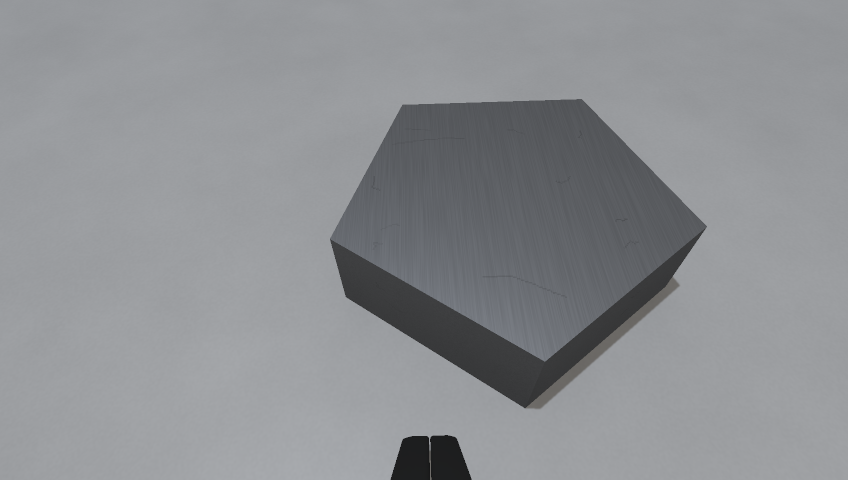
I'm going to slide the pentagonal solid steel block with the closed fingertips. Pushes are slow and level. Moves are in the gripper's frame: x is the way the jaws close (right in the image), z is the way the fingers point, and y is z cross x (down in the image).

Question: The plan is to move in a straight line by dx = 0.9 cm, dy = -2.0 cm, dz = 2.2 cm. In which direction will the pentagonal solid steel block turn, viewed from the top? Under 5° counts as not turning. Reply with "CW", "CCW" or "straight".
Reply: straight
